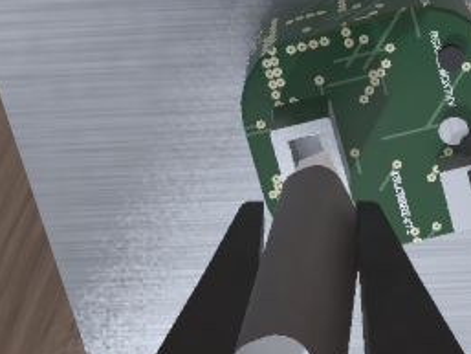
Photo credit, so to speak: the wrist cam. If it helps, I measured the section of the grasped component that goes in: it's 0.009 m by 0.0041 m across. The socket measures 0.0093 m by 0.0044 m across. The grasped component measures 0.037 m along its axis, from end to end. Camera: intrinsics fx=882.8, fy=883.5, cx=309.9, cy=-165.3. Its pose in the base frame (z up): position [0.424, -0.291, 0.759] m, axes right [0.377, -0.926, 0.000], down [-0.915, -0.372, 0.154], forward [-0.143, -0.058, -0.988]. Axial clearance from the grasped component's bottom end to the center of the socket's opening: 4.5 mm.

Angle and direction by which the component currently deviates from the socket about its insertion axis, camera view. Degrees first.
13° counterclockwise
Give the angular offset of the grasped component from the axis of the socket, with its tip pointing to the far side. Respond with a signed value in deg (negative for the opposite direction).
-1
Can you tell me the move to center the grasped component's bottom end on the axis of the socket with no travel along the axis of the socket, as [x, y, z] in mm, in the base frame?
[-1.3, 1.9, 0.0]
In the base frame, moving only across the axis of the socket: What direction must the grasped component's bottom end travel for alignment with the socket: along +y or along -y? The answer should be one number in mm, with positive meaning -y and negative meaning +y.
-1.9
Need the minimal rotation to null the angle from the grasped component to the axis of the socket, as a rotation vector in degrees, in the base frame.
[7, 3, 0]
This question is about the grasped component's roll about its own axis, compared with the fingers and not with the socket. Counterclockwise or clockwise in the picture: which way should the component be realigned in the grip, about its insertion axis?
clockwise
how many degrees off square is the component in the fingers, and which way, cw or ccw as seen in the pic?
27° ccw
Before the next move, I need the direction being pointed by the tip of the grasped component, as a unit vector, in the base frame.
[0.06, -0.12, -0.99]
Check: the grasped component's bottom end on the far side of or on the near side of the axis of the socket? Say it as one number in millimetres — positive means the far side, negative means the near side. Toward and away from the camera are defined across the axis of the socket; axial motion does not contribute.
-0.4
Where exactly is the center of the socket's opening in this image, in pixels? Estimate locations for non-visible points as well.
x=311, y=167
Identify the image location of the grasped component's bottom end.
x=327, y=181
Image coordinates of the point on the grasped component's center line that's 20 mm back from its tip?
x=308, y=276
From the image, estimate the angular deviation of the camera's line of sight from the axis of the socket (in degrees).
29
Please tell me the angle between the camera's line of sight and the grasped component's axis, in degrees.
31
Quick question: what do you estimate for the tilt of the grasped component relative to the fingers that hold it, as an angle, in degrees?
9
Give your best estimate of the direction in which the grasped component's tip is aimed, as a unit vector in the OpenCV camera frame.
[0.13, -0.16, 0.98]
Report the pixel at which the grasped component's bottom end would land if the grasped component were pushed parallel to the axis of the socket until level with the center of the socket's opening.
x=327, y=164
